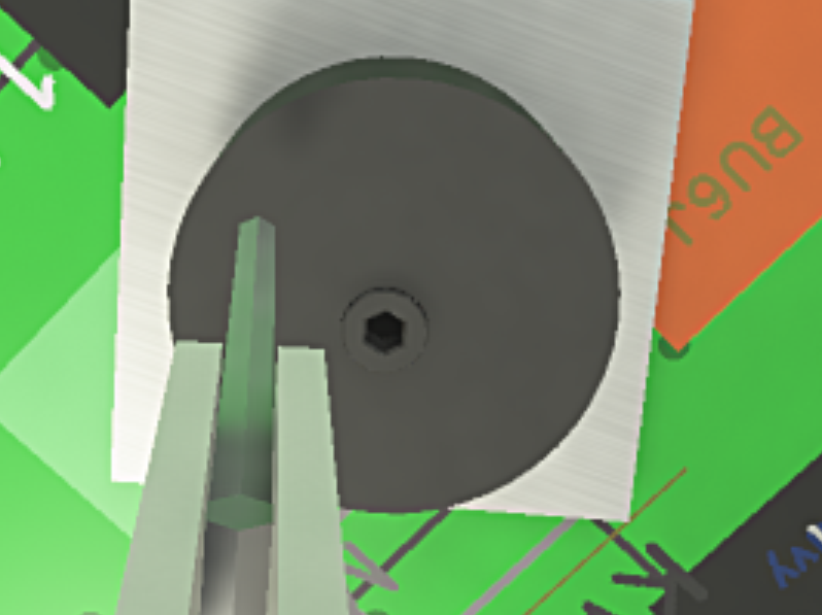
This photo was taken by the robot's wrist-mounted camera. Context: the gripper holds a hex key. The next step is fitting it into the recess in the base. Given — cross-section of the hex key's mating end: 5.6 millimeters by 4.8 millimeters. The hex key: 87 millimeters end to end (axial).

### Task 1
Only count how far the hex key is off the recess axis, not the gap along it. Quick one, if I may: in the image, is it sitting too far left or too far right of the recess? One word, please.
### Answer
left
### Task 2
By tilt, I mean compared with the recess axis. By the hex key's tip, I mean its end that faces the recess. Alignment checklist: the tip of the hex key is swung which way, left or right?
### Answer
left
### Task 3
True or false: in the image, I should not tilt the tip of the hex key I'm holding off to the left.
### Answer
True
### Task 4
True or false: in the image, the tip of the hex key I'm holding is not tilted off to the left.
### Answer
False
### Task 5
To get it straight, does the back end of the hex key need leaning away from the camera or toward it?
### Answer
Toward the camera
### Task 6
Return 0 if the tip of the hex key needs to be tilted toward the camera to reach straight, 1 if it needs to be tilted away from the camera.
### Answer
1
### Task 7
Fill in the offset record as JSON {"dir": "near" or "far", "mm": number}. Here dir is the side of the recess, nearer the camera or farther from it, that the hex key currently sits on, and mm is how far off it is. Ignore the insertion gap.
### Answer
{"dir": "near", "mm": 14.4}
